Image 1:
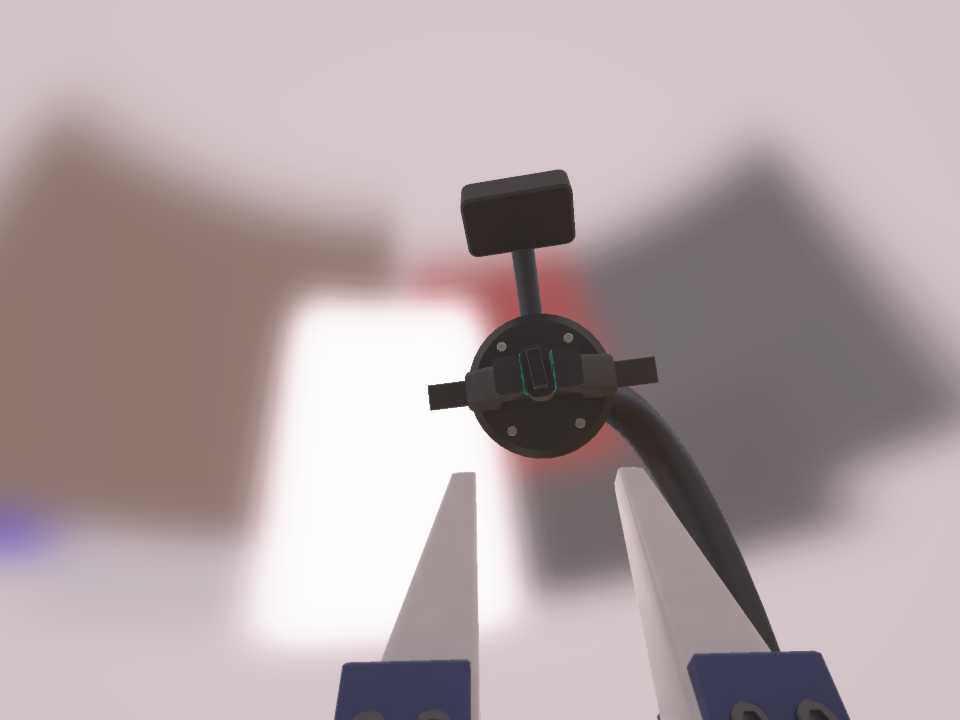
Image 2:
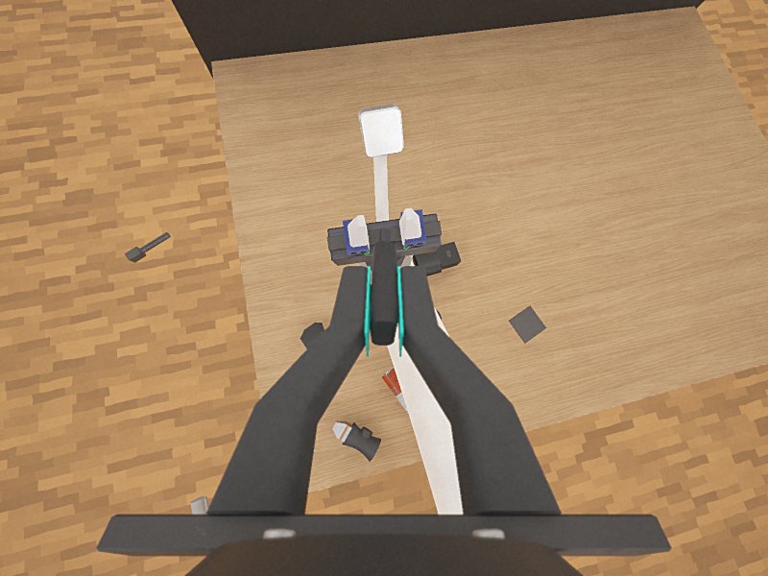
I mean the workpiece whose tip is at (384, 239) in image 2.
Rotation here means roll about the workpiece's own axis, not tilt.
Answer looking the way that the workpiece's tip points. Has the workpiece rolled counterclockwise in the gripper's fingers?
No
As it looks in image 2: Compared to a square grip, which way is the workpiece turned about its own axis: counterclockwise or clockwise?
Clockwise
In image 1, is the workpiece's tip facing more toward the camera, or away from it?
Toward
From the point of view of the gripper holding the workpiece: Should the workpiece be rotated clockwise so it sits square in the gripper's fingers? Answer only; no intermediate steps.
No
